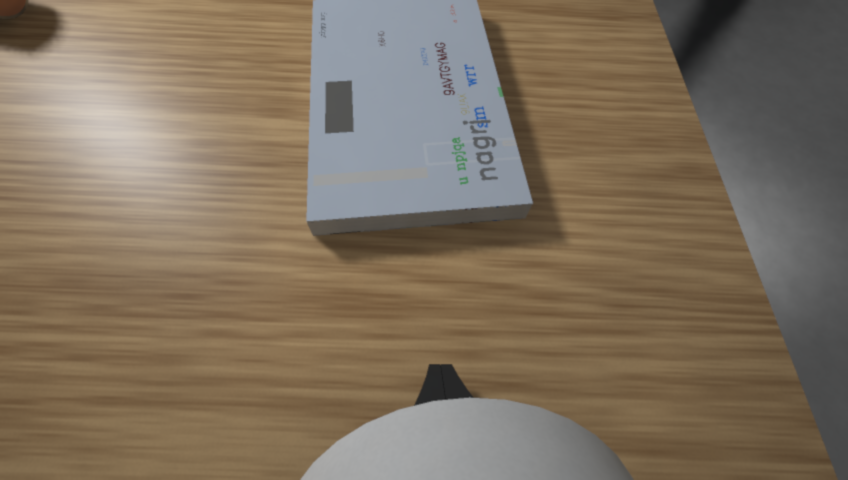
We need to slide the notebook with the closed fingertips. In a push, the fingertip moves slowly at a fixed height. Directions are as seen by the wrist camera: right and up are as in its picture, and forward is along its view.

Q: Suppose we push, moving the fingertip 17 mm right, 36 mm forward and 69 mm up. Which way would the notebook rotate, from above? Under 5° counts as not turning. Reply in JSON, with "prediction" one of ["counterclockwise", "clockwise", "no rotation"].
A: {"prediction": "counterclockwise"}

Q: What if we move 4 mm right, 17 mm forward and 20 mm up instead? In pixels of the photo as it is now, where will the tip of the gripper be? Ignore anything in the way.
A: [448, 303]
